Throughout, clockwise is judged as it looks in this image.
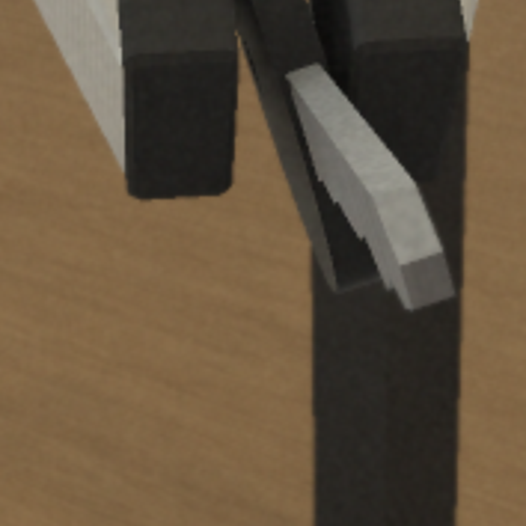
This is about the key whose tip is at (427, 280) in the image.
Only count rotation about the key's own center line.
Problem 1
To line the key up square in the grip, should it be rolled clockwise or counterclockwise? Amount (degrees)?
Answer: 15 deg clockwise
